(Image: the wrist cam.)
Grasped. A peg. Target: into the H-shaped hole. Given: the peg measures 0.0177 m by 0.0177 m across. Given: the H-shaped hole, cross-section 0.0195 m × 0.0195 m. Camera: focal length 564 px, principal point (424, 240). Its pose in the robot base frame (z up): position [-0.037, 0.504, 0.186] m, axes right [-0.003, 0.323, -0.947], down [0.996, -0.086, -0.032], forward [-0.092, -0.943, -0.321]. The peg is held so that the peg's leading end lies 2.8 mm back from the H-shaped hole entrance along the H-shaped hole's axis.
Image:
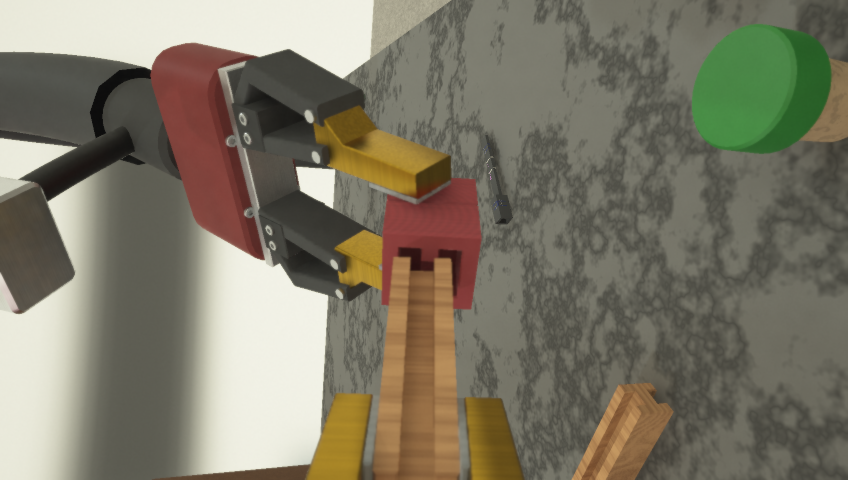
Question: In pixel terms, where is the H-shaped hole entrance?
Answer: (429, 273)

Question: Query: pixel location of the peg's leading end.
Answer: (421, 279)

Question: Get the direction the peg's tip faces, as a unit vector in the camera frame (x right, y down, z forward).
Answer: [0.01, -0.57, 0.82]

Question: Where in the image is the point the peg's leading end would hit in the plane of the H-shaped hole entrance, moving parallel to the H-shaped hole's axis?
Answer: (421, 273)

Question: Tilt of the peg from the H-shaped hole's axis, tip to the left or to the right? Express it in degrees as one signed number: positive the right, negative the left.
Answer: 0

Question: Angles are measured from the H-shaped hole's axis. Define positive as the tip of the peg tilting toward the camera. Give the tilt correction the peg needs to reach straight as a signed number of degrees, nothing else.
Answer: 3

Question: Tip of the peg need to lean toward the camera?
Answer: Yes

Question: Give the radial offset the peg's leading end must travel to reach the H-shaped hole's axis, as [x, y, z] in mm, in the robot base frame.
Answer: [0.0, 0.8, -2.2]

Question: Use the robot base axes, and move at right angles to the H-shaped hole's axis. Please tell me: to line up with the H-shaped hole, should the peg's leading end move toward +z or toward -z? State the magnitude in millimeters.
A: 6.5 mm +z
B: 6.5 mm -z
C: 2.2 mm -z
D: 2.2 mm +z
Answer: C

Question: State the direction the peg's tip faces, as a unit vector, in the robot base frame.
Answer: [-0.64, -0.72, -0.26]

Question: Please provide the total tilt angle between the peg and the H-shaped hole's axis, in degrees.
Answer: 3°
